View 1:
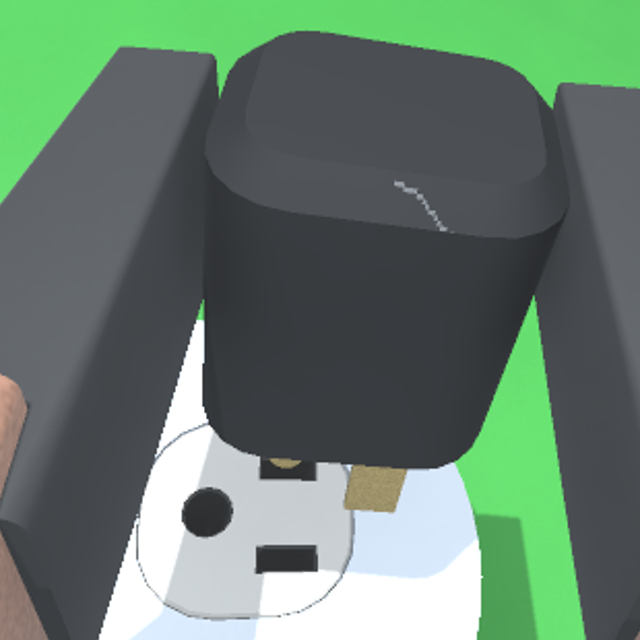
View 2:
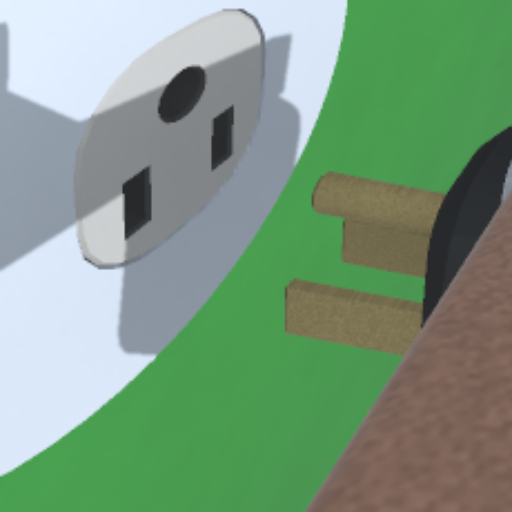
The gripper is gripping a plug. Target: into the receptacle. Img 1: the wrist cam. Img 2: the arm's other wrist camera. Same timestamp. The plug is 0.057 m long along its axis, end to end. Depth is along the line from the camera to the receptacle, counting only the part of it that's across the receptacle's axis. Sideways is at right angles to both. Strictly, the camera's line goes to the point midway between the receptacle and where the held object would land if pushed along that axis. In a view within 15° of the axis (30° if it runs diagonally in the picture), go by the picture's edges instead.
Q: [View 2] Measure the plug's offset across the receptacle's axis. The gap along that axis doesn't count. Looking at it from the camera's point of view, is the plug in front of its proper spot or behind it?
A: behind
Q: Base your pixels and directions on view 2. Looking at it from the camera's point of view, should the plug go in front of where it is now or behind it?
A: front
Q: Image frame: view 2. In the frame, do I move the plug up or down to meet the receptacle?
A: up
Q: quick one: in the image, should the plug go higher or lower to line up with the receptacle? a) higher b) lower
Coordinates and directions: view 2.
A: a
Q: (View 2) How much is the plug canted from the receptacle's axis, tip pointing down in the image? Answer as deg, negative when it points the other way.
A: 9
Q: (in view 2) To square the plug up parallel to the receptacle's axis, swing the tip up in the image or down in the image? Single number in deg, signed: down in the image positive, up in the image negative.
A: -9
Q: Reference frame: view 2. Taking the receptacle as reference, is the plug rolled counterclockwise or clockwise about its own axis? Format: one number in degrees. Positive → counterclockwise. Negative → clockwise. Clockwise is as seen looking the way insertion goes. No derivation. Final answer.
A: -8
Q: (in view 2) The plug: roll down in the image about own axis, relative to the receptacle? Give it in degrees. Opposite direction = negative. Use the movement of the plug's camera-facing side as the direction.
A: -8
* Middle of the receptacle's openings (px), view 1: [251, 511]
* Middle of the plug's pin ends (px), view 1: [332, 456]
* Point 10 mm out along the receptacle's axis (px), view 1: [263, 481]
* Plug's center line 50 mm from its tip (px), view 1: [390, 161]
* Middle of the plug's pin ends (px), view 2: [318, 233]
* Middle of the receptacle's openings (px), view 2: [182, 134]
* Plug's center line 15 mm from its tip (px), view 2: [442, 257]
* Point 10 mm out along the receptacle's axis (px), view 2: [261, 164]
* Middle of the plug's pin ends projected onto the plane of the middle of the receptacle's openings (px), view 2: [183, 183]
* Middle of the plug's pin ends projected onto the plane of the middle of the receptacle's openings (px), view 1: [304, 511]
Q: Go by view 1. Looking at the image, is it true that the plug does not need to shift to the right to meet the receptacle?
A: Yes
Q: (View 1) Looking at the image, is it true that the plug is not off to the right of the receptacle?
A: No
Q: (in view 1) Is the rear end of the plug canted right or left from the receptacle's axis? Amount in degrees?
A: Left, 8°
